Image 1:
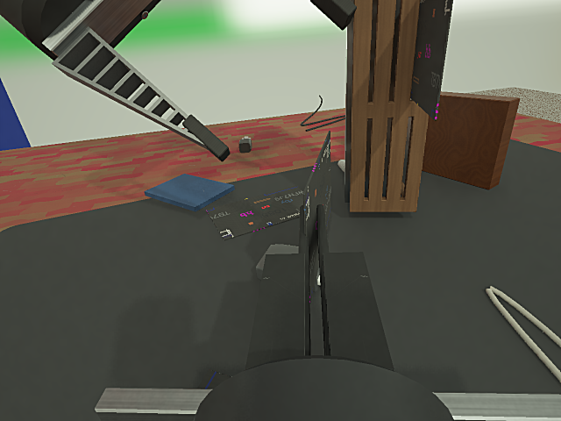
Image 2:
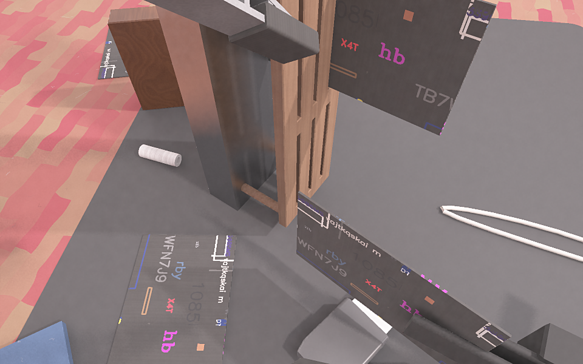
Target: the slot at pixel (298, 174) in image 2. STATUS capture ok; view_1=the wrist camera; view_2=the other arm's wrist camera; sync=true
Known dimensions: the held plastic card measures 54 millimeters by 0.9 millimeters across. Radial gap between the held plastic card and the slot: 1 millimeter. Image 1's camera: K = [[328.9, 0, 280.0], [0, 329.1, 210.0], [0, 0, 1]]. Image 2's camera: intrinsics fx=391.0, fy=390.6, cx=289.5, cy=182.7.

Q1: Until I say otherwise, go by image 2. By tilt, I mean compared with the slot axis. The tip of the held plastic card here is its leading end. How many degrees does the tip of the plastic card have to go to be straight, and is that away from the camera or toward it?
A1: 2°, toward the camera

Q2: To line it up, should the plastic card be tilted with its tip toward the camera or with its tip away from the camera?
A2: Tilt it 2° with its tip toward the camera.

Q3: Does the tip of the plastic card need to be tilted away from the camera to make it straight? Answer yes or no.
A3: no

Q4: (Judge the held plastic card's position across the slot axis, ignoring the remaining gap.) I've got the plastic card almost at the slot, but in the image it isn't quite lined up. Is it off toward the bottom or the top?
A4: bottom

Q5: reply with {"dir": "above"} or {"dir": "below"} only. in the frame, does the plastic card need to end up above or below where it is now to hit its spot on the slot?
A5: {"dir": "above"}

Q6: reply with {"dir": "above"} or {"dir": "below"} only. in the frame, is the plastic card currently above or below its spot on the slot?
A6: {"dir": "below"}

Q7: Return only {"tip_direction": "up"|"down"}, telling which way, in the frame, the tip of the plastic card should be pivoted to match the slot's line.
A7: {"tip_direction": "down"}

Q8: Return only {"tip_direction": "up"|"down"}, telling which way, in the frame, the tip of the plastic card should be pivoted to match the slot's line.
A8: {"tip_direction": "down"}

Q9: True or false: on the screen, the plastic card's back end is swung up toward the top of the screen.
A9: False

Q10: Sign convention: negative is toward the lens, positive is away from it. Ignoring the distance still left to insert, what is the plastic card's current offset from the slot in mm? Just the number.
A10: -11

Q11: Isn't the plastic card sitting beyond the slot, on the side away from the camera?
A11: No

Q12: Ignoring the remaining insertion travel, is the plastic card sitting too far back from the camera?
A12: No.
